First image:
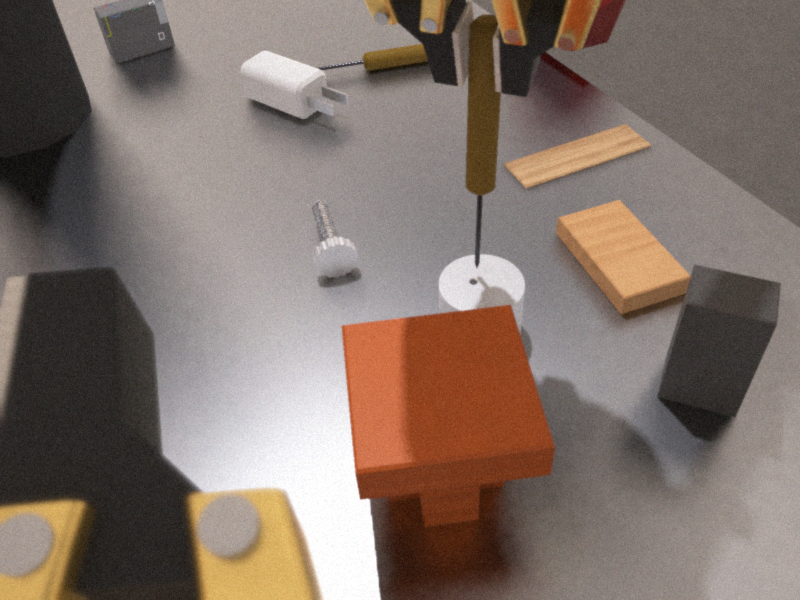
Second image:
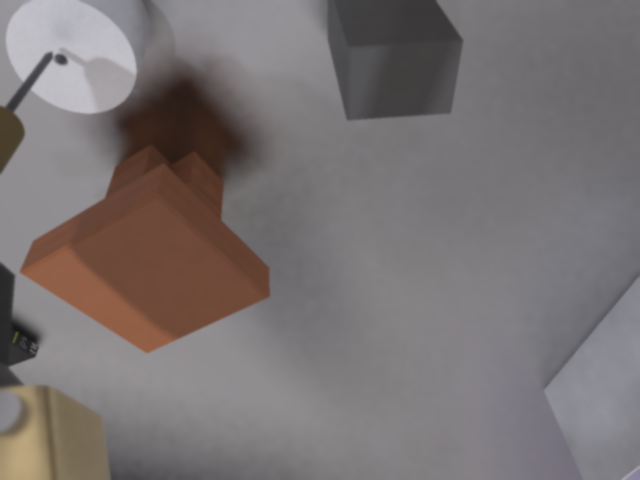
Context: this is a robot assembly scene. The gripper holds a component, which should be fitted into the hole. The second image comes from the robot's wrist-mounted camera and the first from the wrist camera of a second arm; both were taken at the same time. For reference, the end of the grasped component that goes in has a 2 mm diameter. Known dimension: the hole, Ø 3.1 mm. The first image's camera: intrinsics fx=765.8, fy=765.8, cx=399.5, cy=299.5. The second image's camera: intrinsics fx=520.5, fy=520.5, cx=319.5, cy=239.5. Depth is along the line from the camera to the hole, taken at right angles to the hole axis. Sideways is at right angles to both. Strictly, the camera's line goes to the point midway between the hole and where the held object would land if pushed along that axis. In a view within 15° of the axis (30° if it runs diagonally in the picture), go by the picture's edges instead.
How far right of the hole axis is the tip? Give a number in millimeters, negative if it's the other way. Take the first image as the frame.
1.2
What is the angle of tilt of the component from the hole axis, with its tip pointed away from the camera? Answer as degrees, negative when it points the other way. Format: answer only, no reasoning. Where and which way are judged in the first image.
-2
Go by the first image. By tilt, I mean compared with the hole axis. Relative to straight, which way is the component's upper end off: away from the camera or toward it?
Its upper end is off away from the camera.
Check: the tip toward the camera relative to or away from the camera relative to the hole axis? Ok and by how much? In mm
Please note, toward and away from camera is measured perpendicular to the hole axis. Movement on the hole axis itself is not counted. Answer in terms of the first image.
away, 3.7 mm
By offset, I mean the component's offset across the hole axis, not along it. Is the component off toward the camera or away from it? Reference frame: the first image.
away
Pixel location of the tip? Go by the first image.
(476, 268)
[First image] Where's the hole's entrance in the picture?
(473, 281)
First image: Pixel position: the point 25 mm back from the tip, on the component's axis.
(479, 217)
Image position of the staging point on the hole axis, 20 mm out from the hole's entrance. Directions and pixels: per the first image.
(474, 242)
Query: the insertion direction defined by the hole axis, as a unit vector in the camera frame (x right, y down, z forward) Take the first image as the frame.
[0.05, 0.70, 0.72]
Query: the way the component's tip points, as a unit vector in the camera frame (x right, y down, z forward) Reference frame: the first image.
[0.04, 0.72, 0.69]
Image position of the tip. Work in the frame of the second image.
(52, 51)
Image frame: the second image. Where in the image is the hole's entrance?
(60, 60)
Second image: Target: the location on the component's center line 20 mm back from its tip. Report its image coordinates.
(27, 85)
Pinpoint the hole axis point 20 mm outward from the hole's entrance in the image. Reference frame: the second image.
(39, 96)
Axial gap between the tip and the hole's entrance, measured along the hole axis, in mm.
3.4 mm
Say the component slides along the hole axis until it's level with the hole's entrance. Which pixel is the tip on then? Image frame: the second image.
(55, 46)
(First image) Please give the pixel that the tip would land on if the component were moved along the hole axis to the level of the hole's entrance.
(476, 274)
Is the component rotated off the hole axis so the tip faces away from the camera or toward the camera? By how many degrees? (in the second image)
away, 2 deg
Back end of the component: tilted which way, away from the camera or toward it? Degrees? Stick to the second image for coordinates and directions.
Toward the camera, 2°
